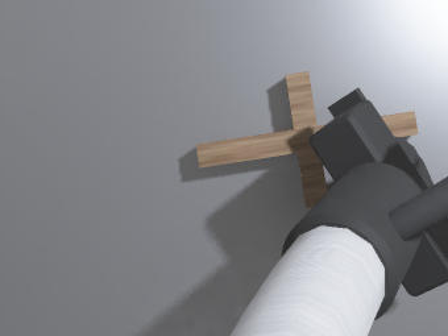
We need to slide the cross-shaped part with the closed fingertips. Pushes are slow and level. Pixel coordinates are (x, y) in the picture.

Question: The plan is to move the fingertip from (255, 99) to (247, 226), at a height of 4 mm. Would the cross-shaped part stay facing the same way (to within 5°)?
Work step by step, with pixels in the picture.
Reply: In the picture, it goes mostly down.
The center of mass is at (306, 139).
The push's line passes left of the center of mass.
Pushing down, left of the center of mass, turns it counterclockwise.
Answer: No.
